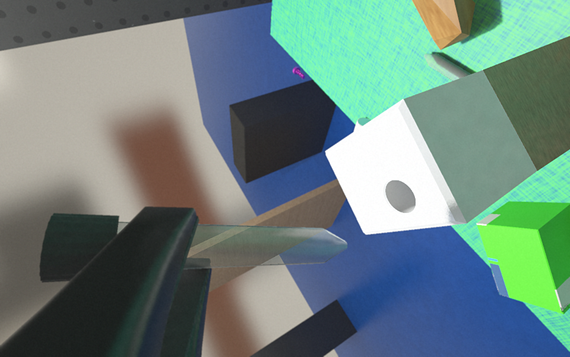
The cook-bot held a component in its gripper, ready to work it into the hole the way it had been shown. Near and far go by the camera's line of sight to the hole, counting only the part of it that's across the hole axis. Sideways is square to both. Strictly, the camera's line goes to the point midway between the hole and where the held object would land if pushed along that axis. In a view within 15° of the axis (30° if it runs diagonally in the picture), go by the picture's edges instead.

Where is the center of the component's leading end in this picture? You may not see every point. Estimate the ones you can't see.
(344, 245)

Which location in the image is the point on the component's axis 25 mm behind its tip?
(278, 245)

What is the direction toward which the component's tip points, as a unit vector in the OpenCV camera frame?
[0.87, 0.11, 0.48]

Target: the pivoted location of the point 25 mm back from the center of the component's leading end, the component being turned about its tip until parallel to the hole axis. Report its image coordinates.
(281, 283)

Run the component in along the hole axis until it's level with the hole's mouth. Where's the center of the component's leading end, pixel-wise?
(407, 206)

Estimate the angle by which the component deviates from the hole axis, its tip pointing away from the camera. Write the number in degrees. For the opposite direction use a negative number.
15

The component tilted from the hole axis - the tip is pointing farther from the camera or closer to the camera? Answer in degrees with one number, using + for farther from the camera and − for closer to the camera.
15

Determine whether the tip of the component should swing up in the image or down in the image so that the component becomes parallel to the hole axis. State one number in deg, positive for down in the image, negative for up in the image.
-23

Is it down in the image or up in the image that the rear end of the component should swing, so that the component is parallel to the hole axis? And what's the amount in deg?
23° down

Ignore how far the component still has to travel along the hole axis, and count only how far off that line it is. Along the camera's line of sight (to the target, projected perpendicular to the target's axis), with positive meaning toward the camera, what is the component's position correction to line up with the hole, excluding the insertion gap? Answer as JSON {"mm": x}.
{"mm": -1}

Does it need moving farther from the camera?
Yes.
